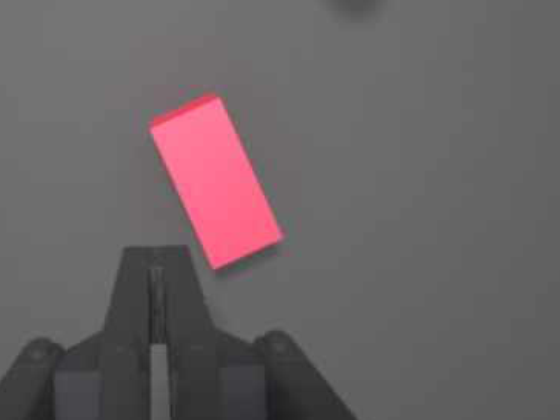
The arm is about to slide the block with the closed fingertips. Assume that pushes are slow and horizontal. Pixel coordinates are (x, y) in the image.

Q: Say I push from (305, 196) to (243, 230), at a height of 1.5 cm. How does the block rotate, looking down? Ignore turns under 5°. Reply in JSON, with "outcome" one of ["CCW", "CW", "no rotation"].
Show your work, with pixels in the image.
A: In the image, it goes mostly left.
The center of mass is at (212, 176).
The push's line passes below the center of mass.
Pushing left, below the center of mass, turns it clockwise.
Answer: {"outcome": "CW"}
